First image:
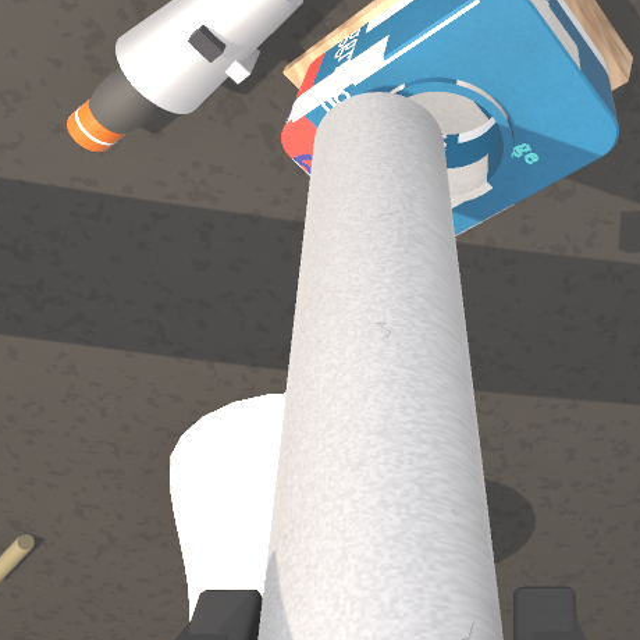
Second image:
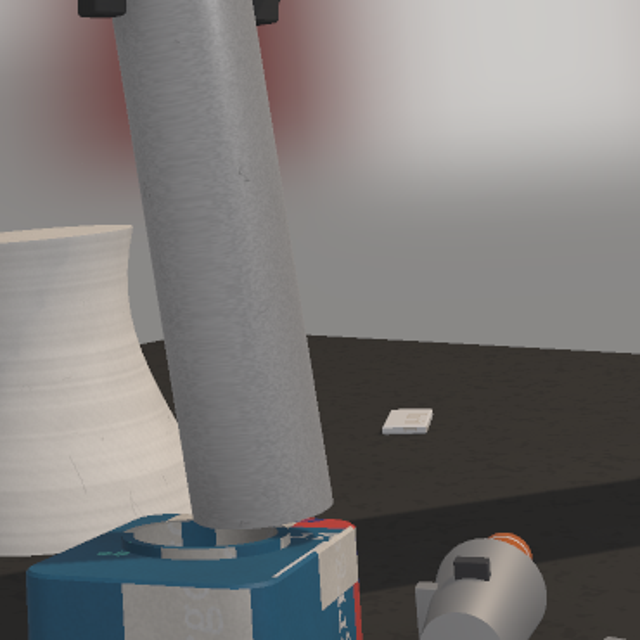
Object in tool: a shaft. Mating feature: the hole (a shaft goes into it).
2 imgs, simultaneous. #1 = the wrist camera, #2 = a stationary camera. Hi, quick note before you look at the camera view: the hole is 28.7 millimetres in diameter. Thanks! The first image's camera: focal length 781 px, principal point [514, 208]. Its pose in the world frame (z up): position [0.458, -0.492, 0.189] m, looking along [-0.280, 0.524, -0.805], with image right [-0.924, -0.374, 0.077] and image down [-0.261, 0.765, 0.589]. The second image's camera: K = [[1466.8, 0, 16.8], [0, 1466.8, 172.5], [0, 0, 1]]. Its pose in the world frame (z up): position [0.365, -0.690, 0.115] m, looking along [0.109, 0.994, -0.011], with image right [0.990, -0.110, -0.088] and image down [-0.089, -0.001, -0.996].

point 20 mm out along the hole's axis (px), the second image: [199, 431]
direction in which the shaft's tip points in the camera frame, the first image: [-0.14, -0.62, 0.77]
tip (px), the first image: [380, 148]
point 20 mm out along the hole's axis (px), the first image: [433, 201]

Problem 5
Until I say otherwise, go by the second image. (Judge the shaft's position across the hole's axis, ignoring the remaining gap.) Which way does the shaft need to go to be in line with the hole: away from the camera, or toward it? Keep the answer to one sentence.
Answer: It needs to go toward the camera.

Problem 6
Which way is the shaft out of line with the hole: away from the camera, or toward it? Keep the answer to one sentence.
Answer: It is out of line away from the camera.
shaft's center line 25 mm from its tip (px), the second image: [242, 387]

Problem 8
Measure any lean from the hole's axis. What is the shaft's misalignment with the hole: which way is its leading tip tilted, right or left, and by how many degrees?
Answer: Right, 5.8 degrees

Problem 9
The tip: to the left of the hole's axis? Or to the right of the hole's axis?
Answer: right
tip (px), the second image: [262, 509]

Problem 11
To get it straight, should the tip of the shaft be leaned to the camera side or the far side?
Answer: Lean it 4.8° to the camera side.

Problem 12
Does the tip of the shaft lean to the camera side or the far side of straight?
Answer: It leans to the far side, by 4.8°.
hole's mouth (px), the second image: [204, 532]
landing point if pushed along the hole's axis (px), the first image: [381, 139]
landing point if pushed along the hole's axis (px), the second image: [263, 525]
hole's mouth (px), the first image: [440, 146]

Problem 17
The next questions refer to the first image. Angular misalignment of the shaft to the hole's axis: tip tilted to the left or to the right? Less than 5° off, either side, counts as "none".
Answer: left

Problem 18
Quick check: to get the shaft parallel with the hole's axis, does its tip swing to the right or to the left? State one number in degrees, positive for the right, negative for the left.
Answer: +7.3

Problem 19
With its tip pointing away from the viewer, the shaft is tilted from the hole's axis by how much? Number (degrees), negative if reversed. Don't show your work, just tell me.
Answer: +2.1
